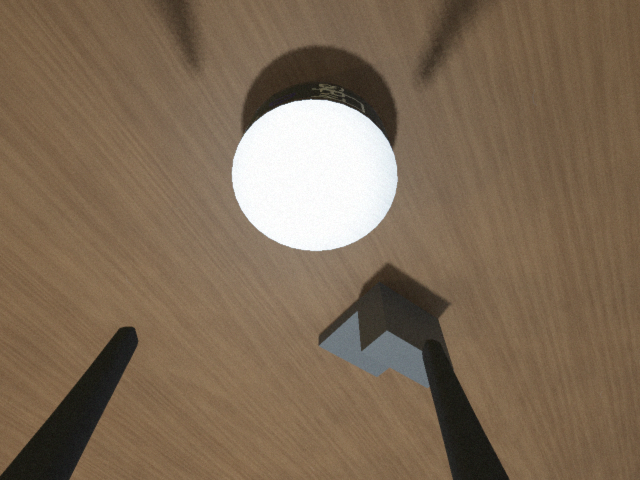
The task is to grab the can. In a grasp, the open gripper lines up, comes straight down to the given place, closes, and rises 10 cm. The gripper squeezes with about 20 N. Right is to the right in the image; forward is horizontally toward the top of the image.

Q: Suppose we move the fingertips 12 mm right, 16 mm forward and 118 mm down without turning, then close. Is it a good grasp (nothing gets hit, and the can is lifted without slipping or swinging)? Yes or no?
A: Yes
